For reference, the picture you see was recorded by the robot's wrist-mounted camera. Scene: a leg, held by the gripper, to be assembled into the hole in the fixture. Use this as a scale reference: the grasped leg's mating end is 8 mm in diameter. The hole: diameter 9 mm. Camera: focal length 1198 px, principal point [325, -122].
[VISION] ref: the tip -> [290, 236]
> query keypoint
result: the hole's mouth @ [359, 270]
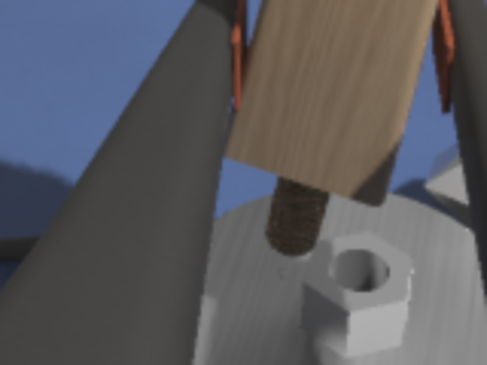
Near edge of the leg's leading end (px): [288, 257]
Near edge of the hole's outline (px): [358, 292]
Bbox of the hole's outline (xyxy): [329, 249, 389, 292]
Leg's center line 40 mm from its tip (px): [344, 32]
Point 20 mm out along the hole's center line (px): [368, 161]
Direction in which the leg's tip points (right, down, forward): [-0.19, 0.82, 0.54]
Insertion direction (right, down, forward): [-0.06, 0.91, 0.41]
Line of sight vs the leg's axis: 40.8°
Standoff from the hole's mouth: 5.5 mm
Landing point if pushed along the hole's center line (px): [289, 265]
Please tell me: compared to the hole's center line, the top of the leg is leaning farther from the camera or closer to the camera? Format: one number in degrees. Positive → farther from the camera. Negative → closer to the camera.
-8.4
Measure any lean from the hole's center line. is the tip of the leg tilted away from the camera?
yes
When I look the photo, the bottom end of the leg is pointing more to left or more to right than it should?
left
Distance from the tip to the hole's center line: 10.5 mm
